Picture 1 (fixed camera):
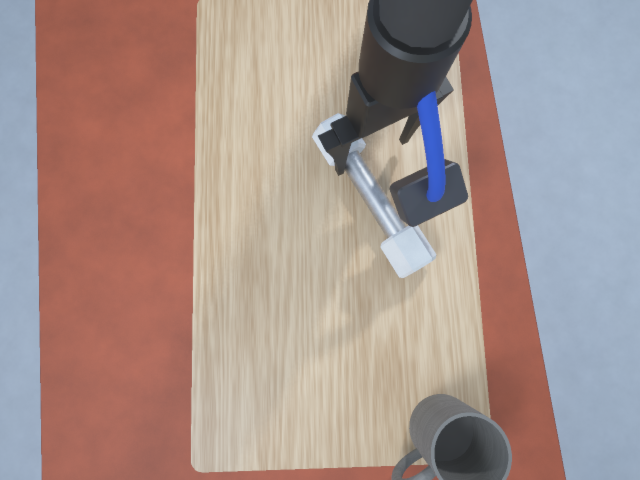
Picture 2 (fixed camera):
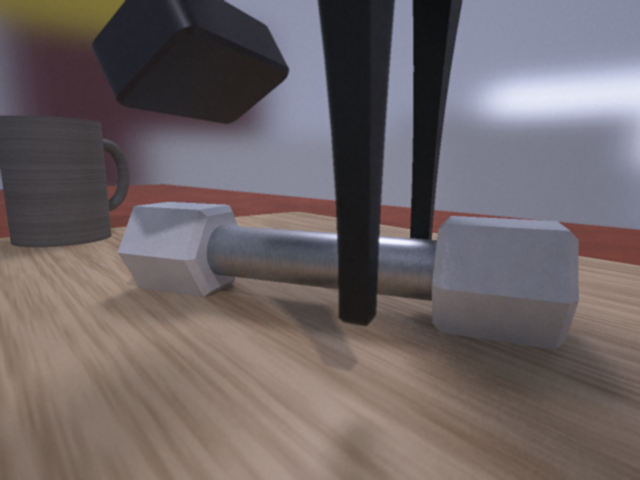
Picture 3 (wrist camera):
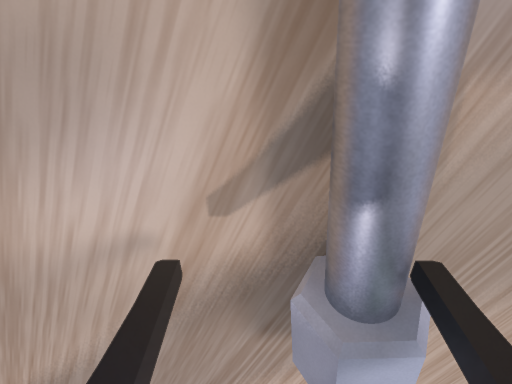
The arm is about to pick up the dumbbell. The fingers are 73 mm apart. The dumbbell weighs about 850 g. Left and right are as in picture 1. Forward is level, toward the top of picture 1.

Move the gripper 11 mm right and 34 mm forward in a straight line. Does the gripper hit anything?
Yes.
